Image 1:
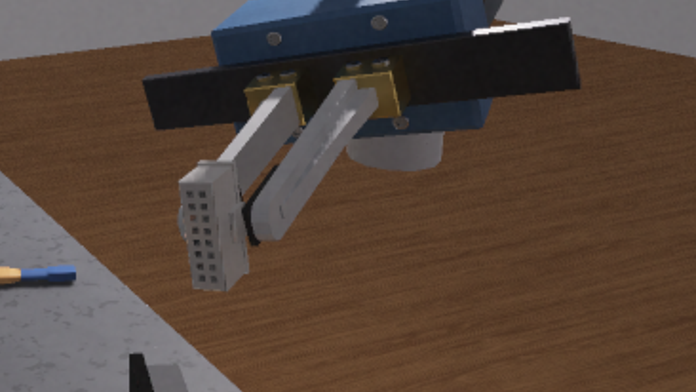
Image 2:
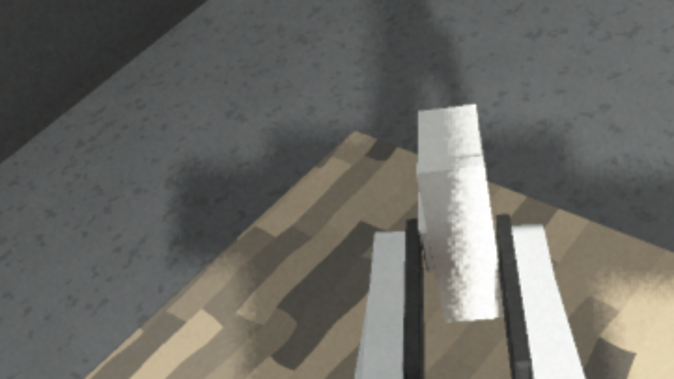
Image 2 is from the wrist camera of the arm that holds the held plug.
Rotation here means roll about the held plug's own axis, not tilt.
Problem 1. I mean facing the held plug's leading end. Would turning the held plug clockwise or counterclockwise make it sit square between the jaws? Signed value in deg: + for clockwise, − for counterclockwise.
-4
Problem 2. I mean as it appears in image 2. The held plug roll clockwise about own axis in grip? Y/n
No
